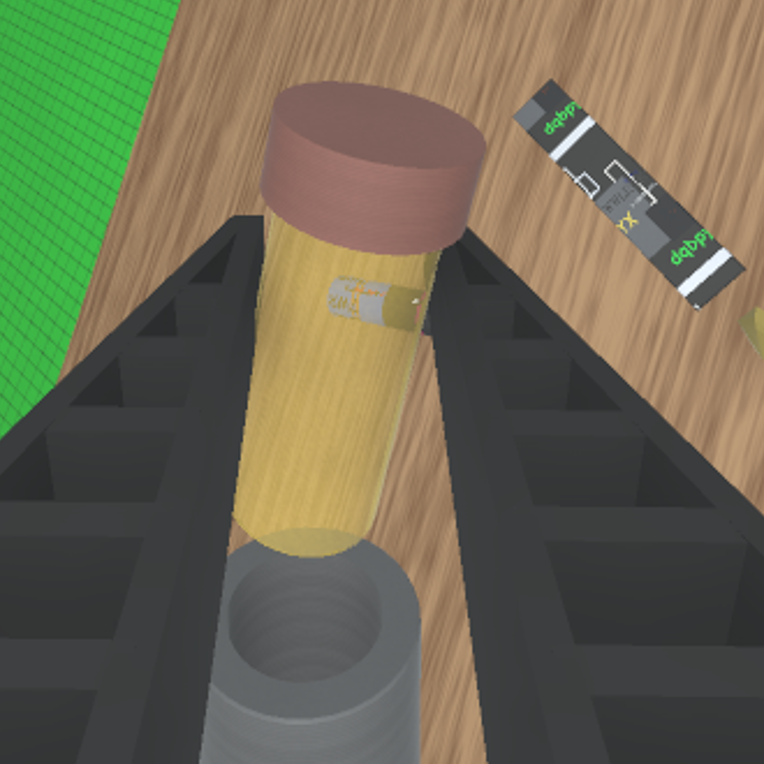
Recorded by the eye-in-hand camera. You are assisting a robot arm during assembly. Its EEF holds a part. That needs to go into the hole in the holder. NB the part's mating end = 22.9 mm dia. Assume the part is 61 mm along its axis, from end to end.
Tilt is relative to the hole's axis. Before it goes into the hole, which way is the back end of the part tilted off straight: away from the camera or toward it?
The back end is tilted 7° toward the camera.

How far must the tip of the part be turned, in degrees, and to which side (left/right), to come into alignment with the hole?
11 degrees, right

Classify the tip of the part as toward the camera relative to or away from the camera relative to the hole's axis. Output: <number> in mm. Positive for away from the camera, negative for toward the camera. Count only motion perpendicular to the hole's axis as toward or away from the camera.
0.3

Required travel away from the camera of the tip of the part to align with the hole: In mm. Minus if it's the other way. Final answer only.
-0.3

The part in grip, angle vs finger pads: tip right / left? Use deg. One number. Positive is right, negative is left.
-10
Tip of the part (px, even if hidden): (300, 494)
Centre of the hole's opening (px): (305, 610)
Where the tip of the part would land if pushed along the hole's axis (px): (303, 608)
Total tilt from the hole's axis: 13°
